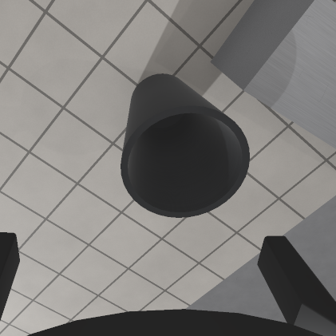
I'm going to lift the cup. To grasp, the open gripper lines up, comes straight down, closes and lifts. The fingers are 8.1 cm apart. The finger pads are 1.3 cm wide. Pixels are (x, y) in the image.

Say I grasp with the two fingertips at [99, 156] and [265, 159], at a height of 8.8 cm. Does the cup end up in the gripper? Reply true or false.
true
